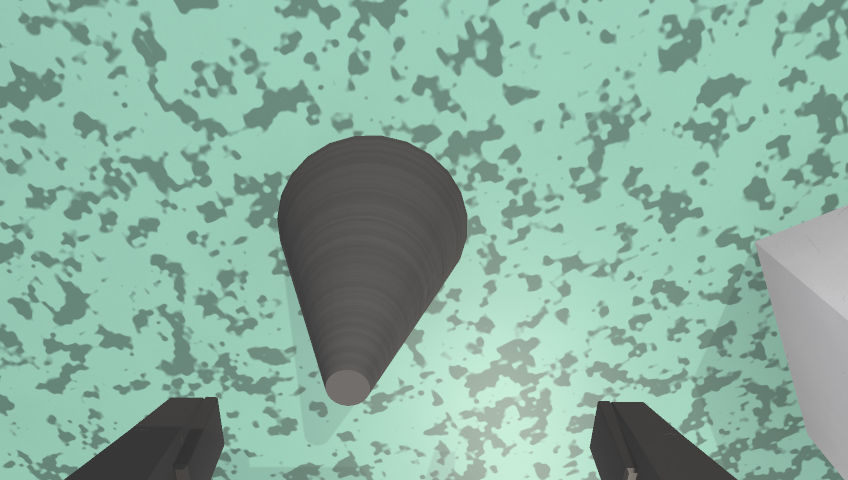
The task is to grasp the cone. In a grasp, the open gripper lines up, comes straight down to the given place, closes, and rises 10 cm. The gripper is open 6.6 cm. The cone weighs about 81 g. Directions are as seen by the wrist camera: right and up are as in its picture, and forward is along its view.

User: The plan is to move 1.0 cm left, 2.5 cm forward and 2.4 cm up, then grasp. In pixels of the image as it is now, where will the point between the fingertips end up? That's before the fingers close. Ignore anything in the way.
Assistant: (366, 278)

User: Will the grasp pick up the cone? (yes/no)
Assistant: no

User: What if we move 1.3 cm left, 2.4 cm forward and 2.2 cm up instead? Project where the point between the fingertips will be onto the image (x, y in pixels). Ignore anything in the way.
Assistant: (350, 286)

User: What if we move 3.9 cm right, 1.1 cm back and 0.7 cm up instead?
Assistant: (649, 398)

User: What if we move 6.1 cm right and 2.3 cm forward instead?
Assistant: (692, 390)

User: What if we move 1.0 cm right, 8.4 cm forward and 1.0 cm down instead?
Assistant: (447, 375)
